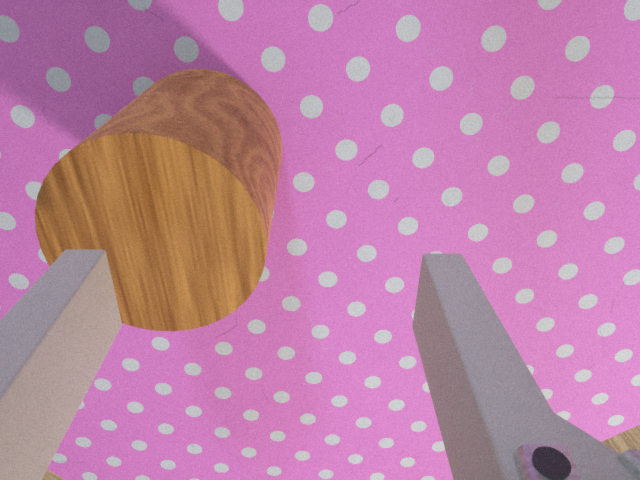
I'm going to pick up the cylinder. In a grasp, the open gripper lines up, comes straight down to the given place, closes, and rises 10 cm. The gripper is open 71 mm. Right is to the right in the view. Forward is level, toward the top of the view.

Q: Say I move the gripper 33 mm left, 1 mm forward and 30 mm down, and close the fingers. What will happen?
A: It's held firmly, and lifts cleanly.

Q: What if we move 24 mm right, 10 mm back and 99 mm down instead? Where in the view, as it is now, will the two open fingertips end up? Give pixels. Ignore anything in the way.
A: (258, 170) and (428, 173)
